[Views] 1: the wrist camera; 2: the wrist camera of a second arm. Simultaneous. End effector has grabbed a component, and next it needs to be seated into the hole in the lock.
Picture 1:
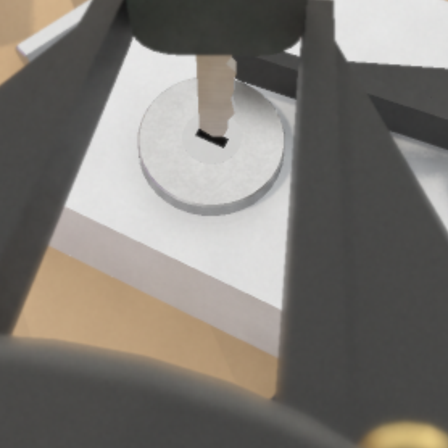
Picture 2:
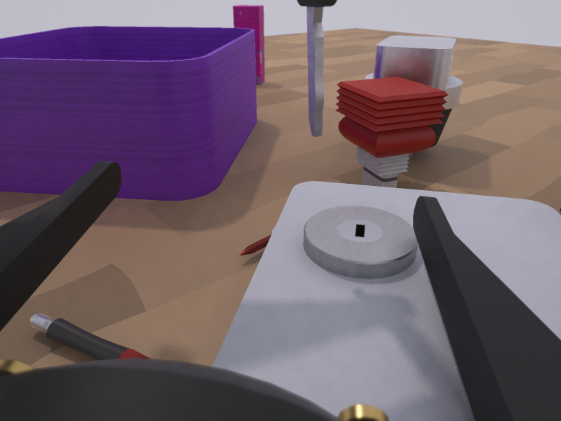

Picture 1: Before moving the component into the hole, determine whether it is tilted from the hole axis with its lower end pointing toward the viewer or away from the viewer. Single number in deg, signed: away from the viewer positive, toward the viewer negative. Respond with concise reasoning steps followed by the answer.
If it were straight, the component would be seen about 29° from end-on
It's seen about 26° from end-on
Its top leans 29 - 26 = 3° toward the viewer, so its lower end points away from the viewer
=> +3
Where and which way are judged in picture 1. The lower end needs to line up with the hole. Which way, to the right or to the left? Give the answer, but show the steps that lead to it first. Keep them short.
Lower end at (218, 131), hole at (211, 137)
Gap along the axis ≈ 27.6 mm
Pushed straight in, it lands at (215, 199)
Its miss has a component of 5.5 px to the right
Scale that way ≈ 5.03 px/mm
Offset = 5.5 / 5.03 = 1.1 mm
=> left
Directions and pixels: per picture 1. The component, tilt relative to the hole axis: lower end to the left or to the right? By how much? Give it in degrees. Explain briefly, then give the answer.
Lower end at (218, 131)
30 mm back along its center line: (217, 34)
If it were straight, that would be at (222, 26)
The difference has a component of 4.8 px to the left
At about 7.3 px/mm, that's 4.8 / 7.3 = 0.7 mm
Its top leans asin(0.7 / 30) = 1° that way, so its lower end points to the right
=> right, 1°
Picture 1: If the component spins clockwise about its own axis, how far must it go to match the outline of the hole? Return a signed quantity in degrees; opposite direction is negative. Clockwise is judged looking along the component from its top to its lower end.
+25
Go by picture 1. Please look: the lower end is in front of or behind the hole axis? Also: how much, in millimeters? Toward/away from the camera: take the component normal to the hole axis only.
in front, 13.5 mm
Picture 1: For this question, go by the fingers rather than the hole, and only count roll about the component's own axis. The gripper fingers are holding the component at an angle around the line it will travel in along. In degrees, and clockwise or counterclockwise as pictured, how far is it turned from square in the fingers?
7 degrees, counterclockwise
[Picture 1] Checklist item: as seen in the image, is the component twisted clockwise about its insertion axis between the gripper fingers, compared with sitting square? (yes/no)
No
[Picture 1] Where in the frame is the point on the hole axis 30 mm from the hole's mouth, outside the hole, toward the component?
(214, 55)
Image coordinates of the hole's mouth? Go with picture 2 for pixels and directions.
(360, 230)
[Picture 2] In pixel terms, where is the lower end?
(316, 135)
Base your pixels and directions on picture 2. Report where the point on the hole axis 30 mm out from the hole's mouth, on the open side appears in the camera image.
(371, 120)
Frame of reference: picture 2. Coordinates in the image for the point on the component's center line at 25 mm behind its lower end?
(315, 16)
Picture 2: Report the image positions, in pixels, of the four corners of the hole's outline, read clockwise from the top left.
(356, 224), (365, 225), (364, 237), (354, 236)
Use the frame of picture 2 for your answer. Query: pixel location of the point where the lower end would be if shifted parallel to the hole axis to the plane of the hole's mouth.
(312, 238)
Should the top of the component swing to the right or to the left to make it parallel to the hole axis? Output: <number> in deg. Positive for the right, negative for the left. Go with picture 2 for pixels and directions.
+3
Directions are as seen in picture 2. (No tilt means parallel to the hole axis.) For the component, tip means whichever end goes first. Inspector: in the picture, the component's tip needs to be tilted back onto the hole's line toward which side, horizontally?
Left
